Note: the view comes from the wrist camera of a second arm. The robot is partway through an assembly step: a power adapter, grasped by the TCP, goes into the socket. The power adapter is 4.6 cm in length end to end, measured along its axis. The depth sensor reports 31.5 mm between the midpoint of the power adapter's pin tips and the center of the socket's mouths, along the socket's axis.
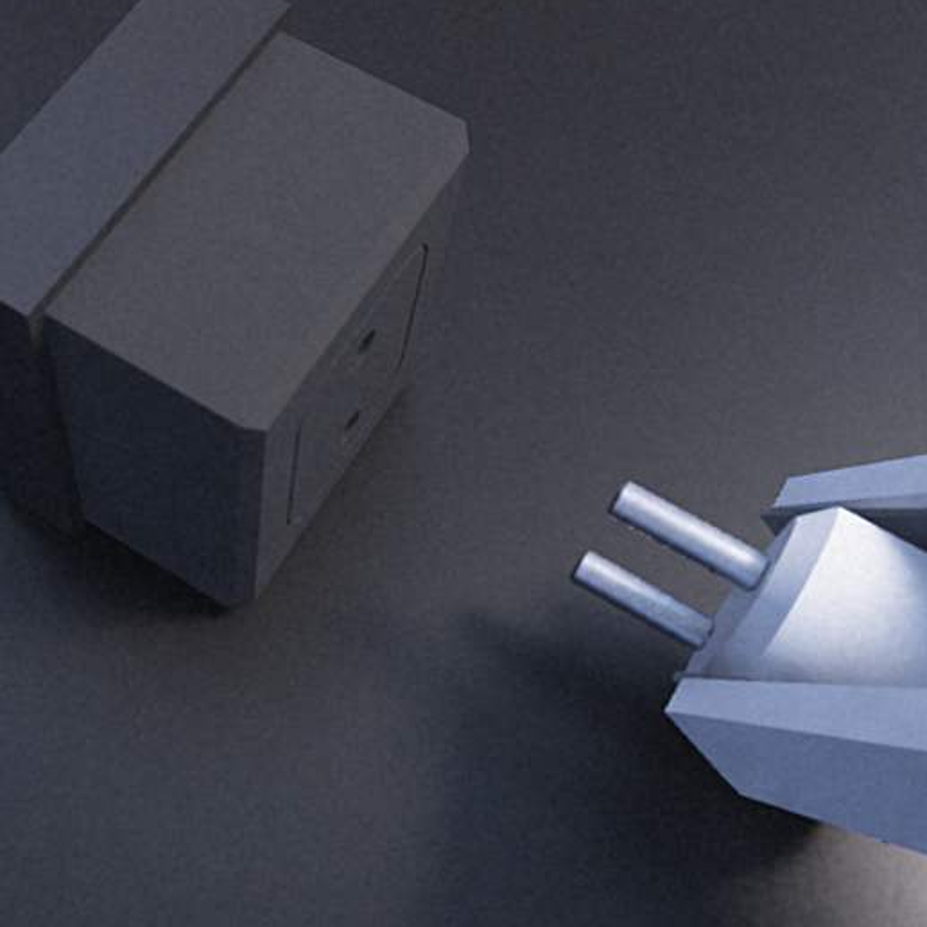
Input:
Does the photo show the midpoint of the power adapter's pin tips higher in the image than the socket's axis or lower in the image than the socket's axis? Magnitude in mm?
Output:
0.5 mm lower
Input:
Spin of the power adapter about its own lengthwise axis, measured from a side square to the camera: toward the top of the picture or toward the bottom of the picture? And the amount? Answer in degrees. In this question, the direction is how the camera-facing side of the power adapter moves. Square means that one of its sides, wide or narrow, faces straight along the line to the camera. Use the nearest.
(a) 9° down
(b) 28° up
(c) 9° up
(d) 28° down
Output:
b
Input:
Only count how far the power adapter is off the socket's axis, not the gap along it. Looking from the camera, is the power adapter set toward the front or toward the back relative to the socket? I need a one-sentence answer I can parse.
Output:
It is set toward the back.
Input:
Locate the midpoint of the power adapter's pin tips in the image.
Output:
(594, 531)
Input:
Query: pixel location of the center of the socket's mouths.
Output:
(355, 392)
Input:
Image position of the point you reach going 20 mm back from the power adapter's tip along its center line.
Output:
(759, 623)
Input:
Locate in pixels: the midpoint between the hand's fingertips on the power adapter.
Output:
(751, 631)
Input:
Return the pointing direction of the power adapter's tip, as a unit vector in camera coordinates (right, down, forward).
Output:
[-0.83, -0.48, 0.27]
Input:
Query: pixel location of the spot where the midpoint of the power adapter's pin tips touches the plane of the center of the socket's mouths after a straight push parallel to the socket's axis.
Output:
(356, 398)
